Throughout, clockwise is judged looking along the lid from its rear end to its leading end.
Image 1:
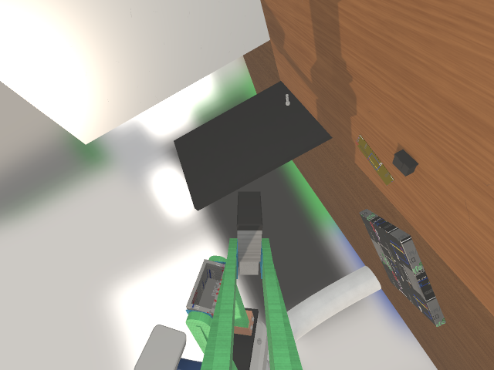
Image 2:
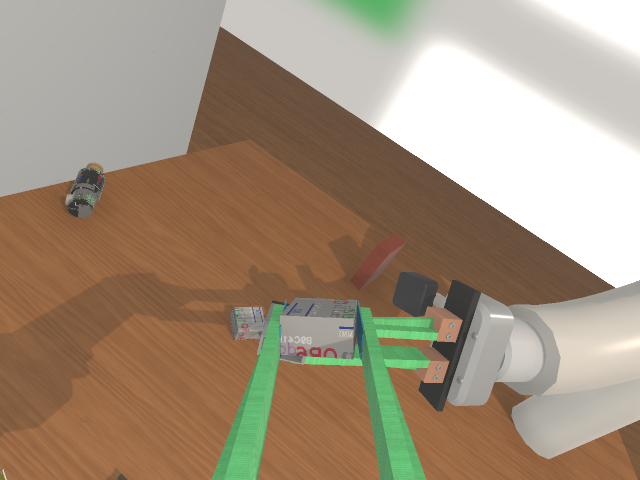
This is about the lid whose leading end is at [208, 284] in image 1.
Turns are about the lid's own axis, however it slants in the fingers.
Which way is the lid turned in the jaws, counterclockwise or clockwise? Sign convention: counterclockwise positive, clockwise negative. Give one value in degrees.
2
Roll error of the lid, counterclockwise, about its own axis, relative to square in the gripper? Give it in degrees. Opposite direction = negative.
2
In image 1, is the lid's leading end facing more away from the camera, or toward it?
Toward
